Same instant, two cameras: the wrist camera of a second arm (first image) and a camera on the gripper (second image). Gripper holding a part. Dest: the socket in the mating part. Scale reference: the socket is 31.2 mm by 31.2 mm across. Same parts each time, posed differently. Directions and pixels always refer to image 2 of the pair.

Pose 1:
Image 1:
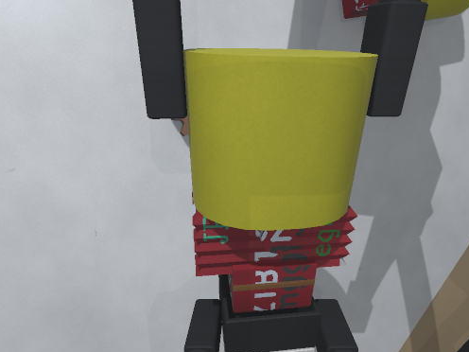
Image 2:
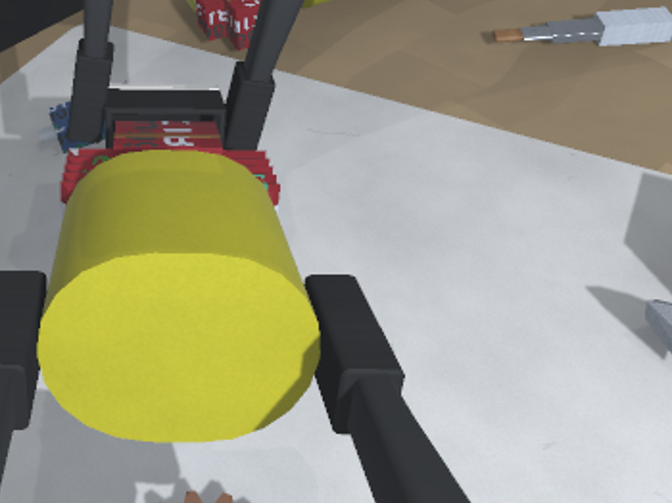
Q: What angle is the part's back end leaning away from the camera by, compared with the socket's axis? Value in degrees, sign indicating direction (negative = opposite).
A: 0
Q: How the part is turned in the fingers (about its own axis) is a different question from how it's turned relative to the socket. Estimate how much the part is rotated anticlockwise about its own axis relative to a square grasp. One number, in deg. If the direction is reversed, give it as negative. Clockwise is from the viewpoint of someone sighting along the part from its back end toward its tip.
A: 0

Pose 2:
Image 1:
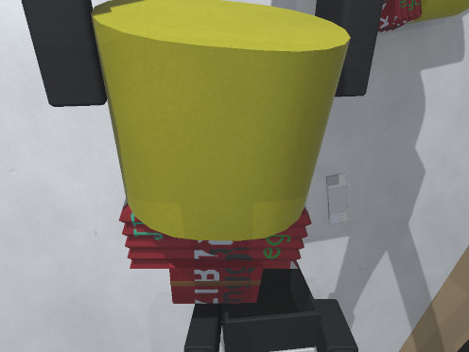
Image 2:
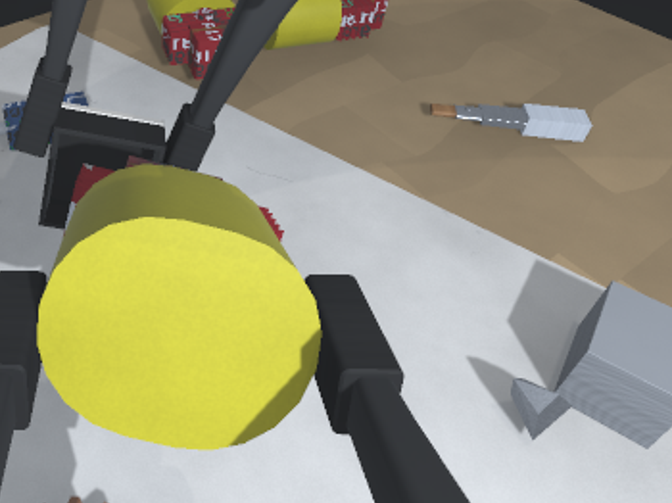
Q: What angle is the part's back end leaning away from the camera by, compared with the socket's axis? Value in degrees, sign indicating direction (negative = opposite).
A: -13
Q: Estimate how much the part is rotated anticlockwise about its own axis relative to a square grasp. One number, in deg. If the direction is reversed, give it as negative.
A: -13

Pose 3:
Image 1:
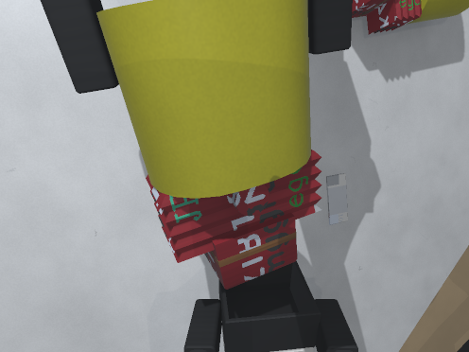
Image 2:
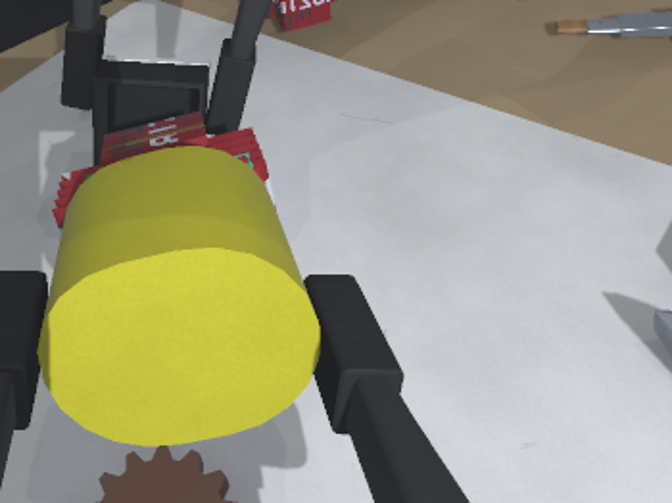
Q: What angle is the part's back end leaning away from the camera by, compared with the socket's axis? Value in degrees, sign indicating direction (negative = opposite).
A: -4
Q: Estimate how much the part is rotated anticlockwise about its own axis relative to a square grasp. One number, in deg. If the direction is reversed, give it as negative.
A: 16

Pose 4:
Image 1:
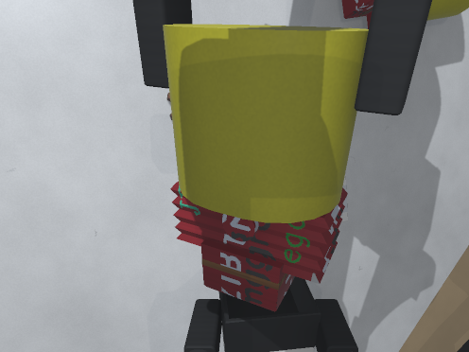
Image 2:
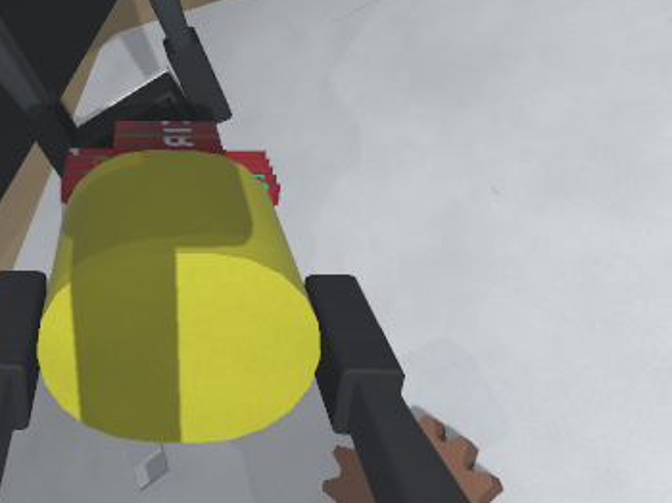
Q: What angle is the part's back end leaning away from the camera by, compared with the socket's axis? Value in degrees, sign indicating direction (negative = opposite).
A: -2
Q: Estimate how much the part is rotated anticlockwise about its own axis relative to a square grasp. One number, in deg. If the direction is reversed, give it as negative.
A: 0
